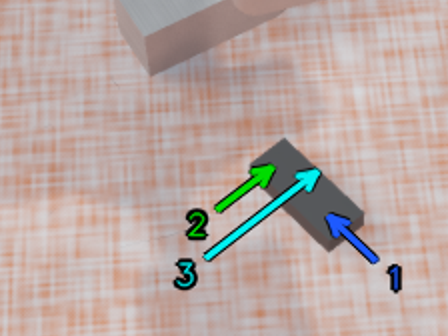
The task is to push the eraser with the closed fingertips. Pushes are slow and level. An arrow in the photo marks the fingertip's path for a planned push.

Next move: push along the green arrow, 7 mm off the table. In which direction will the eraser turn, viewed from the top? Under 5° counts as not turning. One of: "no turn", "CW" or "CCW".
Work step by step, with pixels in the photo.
The push goes from (218, 208) to (271, 168).
In the photo, it goes mostly right.
The center of mass is at (306, 194).
The push's line passes above the center of mass.
Pushing right, above the center of mass, turns it clockwise.
Answer: CW
